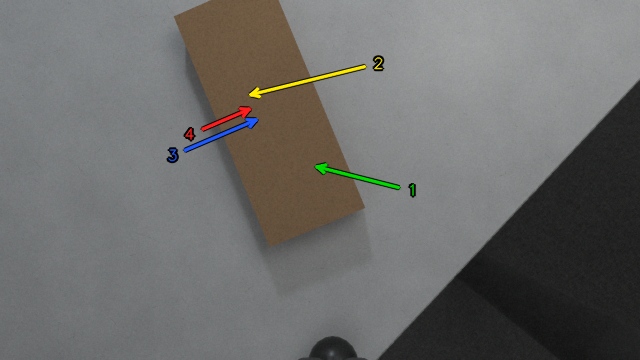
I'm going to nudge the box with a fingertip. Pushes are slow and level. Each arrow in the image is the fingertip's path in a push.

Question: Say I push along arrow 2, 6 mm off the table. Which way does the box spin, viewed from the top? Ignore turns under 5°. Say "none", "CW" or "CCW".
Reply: CCW
